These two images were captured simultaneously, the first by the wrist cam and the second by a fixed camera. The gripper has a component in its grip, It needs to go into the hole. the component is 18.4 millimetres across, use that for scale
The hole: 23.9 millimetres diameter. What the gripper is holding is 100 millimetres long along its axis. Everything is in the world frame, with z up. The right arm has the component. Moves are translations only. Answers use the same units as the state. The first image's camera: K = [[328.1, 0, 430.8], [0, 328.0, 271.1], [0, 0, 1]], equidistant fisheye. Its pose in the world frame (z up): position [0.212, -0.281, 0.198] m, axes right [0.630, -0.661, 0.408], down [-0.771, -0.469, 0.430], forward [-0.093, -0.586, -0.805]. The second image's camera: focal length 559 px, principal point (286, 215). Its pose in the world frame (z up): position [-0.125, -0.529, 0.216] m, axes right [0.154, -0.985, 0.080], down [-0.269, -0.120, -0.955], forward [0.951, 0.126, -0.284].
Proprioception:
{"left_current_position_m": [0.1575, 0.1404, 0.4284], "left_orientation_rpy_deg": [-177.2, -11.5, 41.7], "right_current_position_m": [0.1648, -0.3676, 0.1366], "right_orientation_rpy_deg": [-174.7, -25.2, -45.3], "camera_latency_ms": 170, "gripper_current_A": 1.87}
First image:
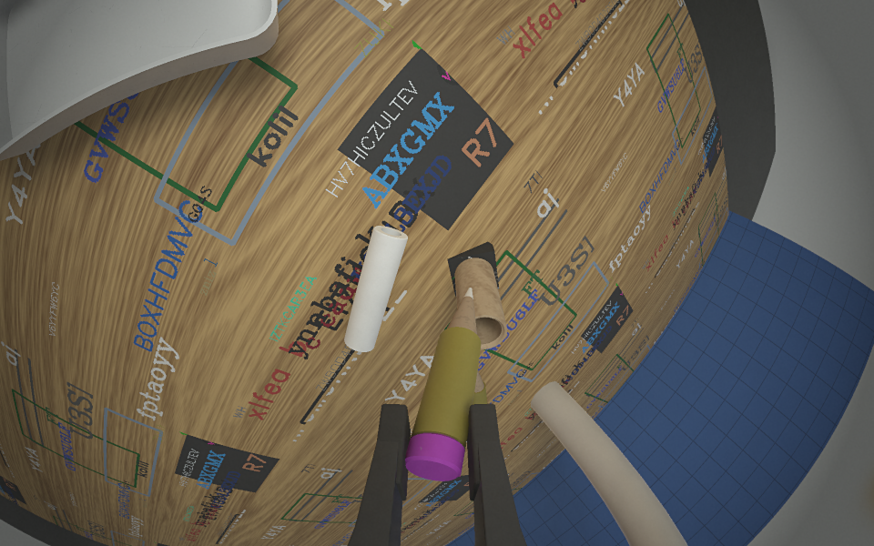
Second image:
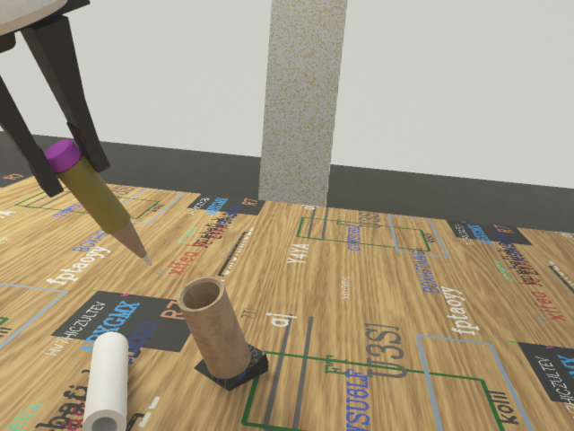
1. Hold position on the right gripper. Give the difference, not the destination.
[0.0000, 0.0000, 0.0000]
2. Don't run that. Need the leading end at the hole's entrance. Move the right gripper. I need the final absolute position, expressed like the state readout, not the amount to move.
[0.1470, -0.4070, 0.1300]
